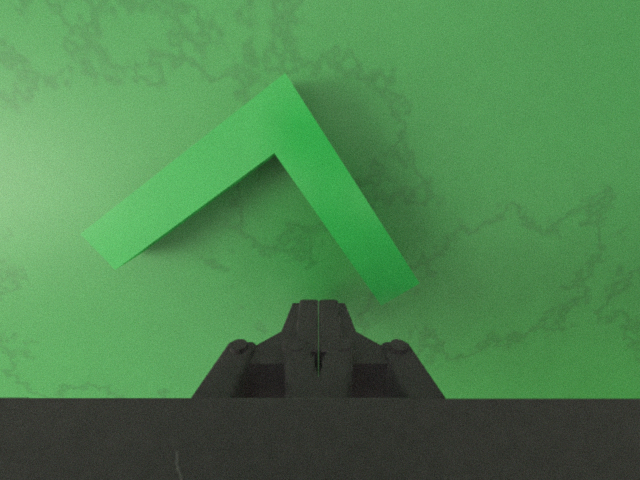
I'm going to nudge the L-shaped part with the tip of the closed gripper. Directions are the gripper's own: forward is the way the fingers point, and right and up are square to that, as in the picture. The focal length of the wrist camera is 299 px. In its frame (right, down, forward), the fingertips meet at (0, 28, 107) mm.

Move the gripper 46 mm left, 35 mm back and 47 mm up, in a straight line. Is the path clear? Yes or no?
Yes

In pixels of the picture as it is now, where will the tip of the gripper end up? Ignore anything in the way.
(84, 210)
